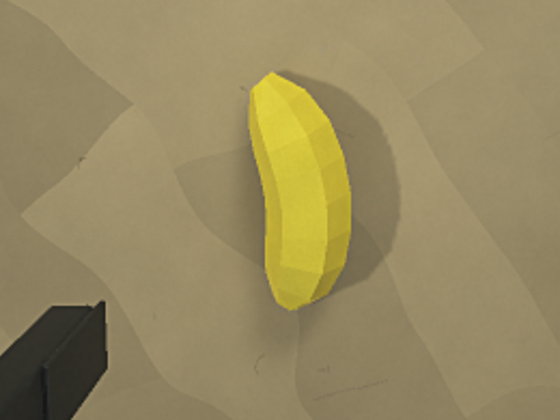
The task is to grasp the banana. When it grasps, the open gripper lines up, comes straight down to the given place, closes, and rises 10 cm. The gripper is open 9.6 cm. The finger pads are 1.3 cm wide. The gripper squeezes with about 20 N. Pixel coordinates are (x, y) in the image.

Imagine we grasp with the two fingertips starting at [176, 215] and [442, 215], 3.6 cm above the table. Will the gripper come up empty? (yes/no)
yes
